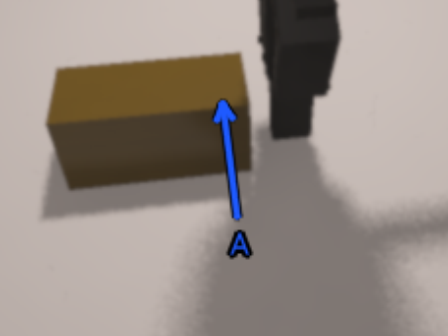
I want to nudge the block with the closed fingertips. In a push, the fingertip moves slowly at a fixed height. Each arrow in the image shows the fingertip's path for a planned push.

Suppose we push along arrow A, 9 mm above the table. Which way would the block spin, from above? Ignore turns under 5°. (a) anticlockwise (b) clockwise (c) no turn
a
